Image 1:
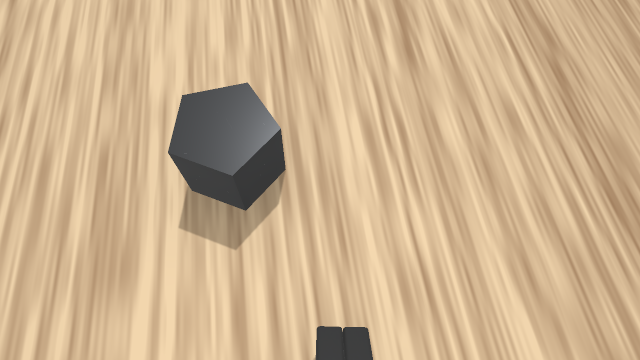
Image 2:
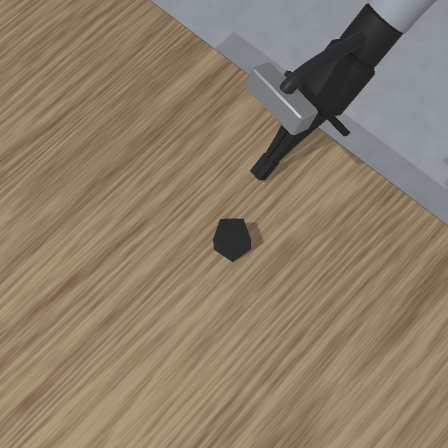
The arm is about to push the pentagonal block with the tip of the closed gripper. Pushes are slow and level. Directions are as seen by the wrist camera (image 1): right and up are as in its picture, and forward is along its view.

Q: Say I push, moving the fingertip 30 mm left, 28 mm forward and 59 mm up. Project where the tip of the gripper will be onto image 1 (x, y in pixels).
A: [262, 167]

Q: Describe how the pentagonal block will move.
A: It slides, and turns counterclockwise by about 10° (seen from above).
